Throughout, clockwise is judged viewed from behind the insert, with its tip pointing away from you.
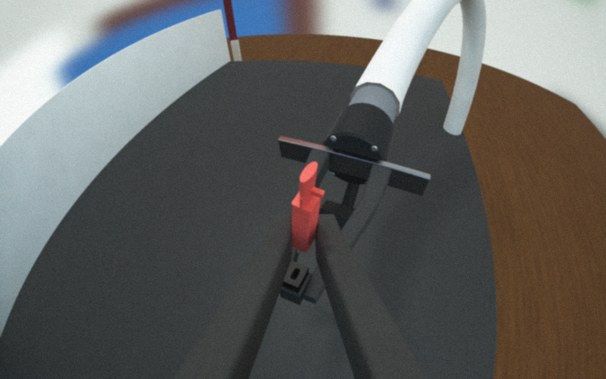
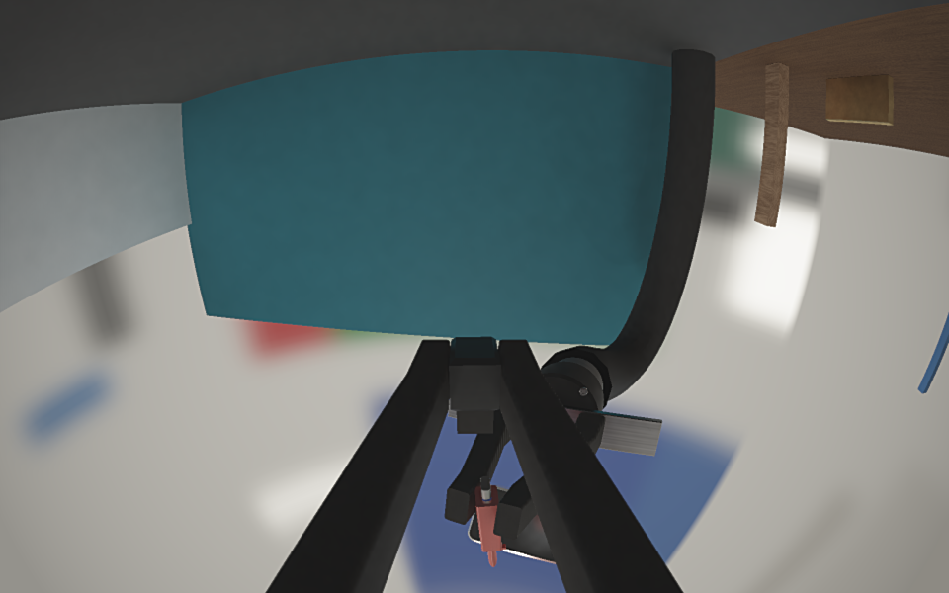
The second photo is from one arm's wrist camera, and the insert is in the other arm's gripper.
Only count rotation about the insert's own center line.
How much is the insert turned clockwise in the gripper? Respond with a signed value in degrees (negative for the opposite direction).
+26

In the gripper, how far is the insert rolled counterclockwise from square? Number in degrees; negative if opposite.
-26
